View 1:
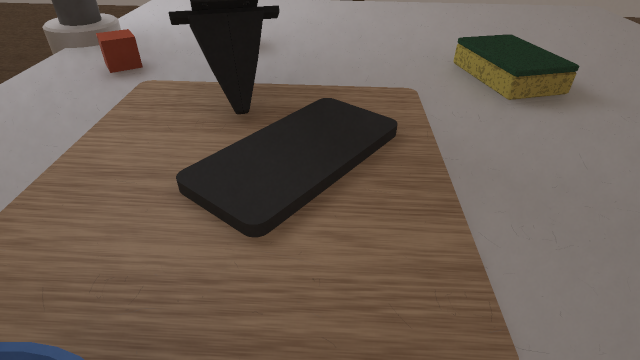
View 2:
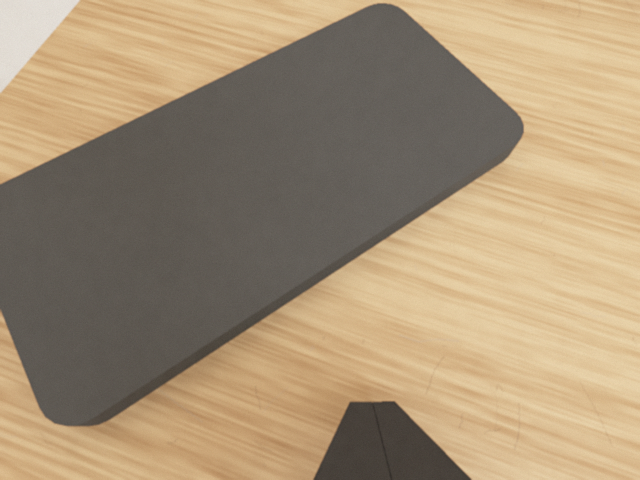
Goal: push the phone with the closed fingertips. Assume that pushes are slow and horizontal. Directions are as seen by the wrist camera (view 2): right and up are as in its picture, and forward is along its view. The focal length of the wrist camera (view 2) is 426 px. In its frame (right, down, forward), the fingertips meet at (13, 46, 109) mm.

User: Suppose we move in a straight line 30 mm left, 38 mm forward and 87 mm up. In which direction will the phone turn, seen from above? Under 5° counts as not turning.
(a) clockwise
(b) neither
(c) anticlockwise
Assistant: c

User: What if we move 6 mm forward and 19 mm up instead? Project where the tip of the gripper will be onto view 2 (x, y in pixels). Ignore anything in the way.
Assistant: (368, 339)

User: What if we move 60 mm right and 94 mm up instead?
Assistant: (605, 54)
